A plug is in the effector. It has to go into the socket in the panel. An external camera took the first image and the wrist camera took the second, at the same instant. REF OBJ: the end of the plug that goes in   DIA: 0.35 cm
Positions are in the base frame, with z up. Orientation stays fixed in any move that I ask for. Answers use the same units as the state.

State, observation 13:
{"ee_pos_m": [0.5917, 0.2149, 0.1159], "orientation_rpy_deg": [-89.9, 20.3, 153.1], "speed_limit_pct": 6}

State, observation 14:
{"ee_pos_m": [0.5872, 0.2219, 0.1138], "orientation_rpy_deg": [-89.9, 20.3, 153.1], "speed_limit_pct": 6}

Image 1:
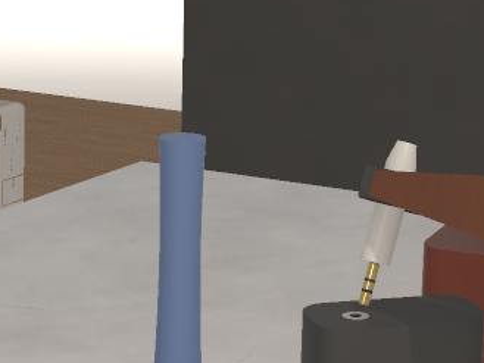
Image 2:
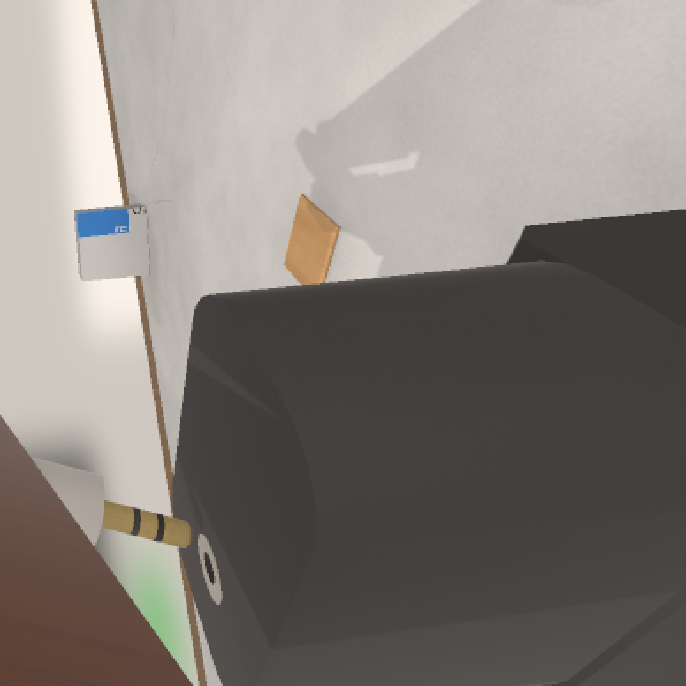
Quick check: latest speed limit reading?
6%
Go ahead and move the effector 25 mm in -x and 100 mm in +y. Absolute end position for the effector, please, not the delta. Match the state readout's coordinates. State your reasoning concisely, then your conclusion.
Now at [0.5872, 0.2219, 0.1138]
Move by [-0.0250, 0.1000, 0.0000]
x: 0.5872 - 0.0250 = 0.5622
y: 0.2219 + 0.1000 = 0.3219
z: 0.1138 + 0.0000 = 0.1138
Answer: [0.5622, 0.3219, 0.1138]
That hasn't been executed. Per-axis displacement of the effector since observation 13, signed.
[-0.0045, 0.0070, -0.0021]
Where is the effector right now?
[0.5872, 0.2219, 0.1138]
